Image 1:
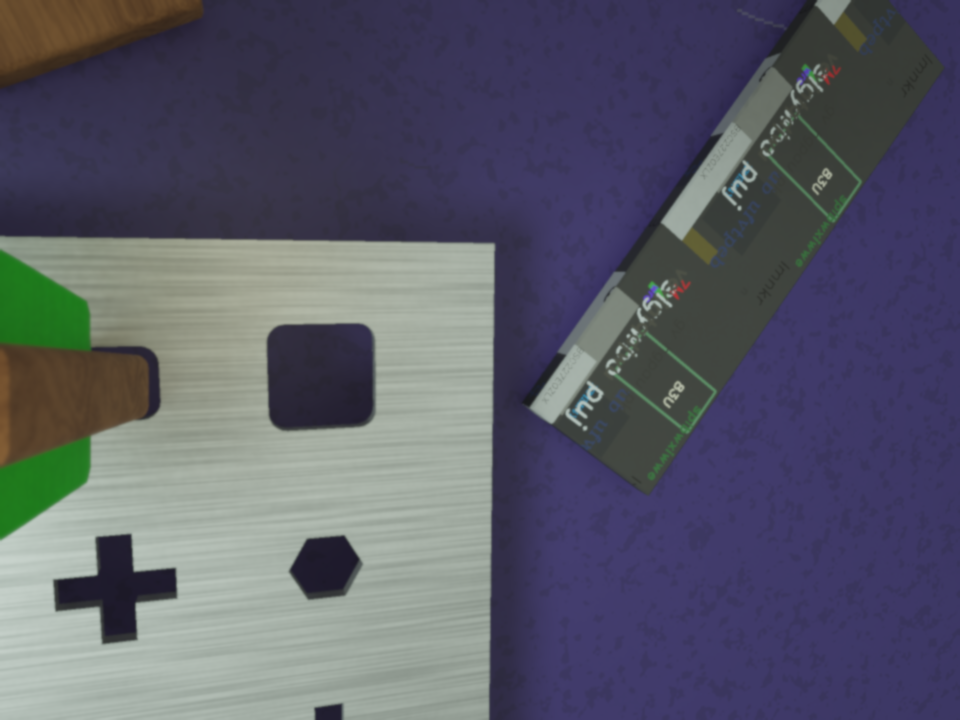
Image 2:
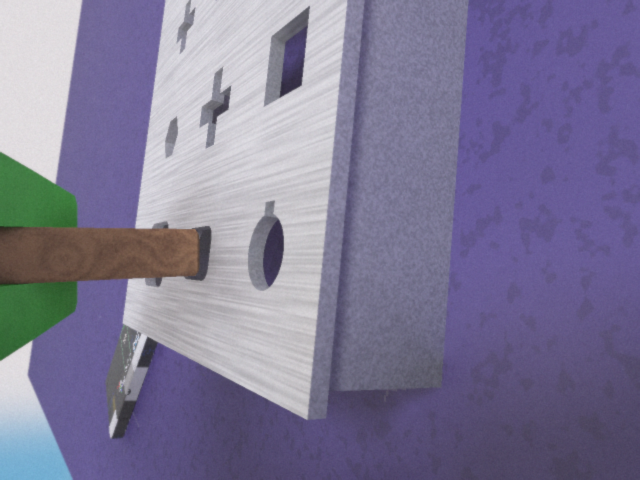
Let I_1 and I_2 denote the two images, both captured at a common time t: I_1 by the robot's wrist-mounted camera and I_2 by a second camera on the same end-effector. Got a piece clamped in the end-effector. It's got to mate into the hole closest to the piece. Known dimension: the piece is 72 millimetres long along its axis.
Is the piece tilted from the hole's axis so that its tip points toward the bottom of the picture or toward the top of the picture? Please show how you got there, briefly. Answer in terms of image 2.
Tip at (188, 251)
30 mm back along its center line: (49, 254)
If it were straight, that would be at (49, 234)
The difference has a component of 19.1 px toward the bottom of the picture
At about 4.77 px/mm, that's 19.1 / 4.77 = 4.0 mm
Its tail end leans asin(4.0 / 30) = 8° that way, so its tip points toward the top of the picture
=> up
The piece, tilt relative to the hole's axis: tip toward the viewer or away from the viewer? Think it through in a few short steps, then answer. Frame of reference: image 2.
If it were straight, the piece would be seen about 72° from end-on
It's seen about 69° from end-on
Its tail end leans 72 - 69 = 3° toward the viewer, so its tip points away from the viewer
=> away
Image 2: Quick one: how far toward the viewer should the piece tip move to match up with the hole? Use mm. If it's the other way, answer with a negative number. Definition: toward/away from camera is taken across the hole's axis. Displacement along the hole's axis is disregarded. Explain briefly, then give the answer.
Image 2: tip at (188, 251), hole at (196, 253)
Image 1: tip at (99, 387), hole at (104, 384)
Let g be the gap along the axis, d the offset away from image 2's camera, and s the offset downward in image 2
s ≈ -0.1 mm
In image 2 it looks 2.1 mm out along the axis: 0.95 g + 0.32 d = 2.1
In image 1 it looks 0.9 mm out along the axis: 0.21 g - 0.67 d - 0.71 s = 0.9
Solving: g = 2.4 mm, d = -0.5 mm
=> -0.5
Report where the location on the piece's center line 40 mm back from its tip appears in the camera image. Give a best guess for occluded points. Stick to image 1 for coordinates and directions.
(25, 395)
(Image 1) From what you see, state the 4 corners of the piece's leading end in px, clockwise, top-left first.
(53, 358), (144, 359), (144, 414), (53, 415)
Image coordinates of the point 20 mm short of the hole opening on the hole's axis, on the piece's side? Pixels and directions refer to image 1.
(83, 405)
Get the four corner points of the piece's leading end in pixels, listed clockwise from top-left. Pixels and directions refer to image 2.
(177, 232), (199, 231), (199, 273), (177, 269)
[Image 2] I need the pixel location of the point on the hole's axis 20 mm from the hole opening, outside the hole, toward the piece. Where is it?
(111, 242)
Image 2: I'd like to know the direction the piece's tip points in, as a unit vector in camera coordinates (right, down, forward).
[0.81, 0.00, 0.58]
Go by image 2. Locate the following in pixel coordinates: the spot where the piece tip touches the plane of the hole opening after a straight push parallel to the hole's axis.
(197, 253)
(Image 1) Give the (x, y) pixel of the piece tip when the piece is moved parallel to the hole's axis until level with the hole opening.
(101, 385)
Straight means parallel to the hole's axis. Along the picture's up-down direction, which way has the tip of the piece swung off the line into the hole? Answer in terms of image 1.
Downward
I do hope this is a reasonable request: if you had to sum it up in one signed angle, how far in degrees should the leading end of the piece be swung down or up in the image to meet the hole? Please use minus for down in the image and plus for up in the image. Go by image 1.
+8°
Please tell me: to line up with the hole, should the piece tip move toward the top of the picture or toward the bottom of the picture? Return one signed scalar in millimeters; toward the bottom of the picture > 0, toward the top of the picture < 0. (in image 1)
-0.1
